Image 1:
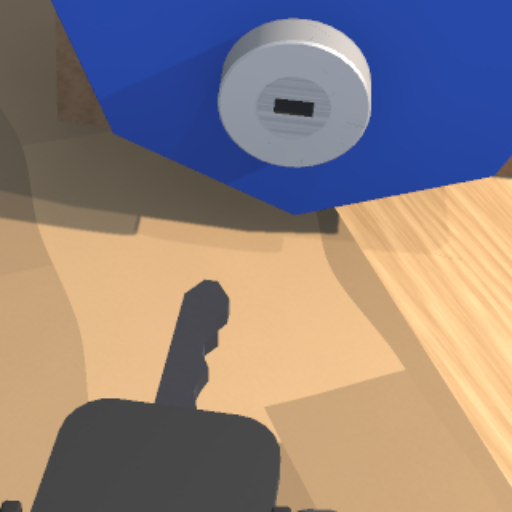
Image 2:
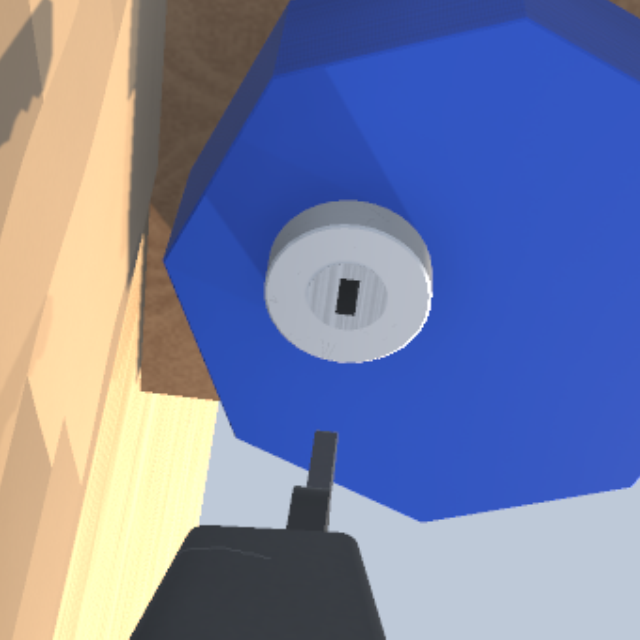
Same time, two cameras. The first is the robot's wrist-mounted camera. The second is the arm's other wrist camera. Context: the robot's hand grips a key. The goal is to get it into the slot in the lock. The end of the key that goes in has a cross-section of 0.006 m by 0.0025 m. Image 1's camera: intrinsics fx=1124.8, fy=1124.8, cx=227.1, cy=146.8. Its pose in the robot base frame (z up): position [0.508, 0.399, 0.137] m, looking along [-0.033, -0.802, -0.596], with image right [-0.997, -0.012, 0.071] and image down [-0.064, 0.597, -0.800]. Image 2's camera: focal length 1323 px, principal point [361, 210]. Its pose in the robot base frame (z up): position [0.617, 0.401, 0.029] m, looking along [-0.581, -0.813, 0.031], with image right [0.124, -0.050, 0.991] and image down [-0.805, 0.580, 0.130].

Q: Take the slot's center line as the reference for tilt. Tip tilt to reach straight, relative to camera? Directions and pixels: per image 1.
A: 2° away from the camera.

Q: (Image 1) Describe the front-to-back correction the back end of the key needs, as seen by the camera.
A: Leaning toward the camera

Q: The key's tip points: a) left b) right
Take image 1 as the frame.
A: b

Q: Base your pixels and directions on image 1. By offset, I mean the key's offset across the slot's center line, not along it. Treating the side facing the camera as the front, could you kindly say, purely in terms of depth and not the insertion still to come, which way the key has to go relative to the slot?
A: Toward the front

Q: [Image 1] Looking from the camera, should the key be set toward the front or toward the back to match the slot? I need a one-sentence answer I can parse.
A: It should be set toward the front.
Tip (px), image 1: [211, 287]
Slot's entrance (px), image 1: [293, 107]
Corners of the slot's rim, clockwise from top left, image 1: [275, 97], [314, 102], [312, 117], [273, 112]
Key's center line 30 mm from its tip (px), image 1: [163, 474]
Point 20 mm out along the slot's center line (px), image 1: [288, 183]
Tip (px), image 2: [326, 437]
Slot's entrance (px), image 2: [347, 297]
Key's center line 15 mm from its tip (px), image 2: [315, 521]
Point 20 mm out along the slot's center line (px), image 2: [340, 381]
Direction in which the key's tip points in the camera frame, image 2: [0.06, -0.45, 0.89]
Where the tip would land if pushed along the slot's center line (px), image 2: [345, 244]
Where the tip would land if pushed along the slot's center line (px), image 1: [237, 108]
